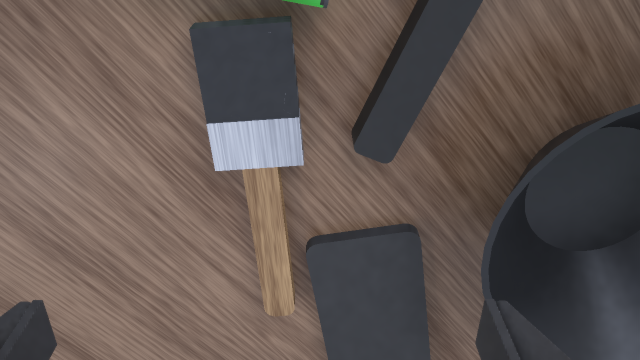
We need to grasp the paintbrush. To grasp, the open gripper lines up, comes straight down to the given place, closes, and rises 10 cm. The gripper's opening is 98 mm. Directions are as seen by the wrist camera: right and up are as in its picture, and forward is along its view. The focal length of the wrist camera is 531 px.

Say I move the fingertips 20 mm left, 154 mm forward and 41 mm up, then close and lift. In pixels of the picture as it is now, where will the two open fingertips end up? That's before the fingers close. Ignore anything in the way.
[163, 162] and [352, 163]

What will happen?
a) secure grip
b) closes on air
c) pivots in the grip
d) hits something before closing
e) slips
a
